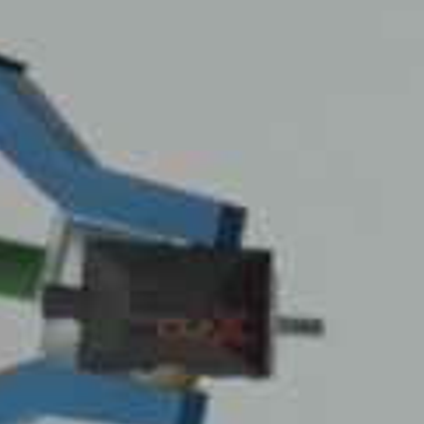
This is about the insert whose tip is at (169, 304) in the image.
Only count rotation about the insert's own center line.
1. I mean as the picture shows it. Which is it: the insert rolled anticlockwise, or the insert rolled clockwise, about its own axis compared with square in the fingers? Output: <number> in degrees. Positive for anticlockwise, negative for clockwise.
9
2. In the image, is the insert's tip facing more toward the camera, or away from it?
Toward
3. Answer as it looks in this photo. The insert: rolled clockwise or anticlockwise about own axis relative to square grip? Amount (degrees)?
9° anticlockwise
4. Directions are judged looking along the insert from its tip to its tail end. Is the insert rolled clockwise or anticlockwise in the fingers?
Anticlockwise
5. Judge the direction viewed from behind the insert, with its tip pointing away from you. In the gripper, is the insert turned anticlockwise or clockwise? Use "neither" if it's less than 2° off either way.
Clockwise
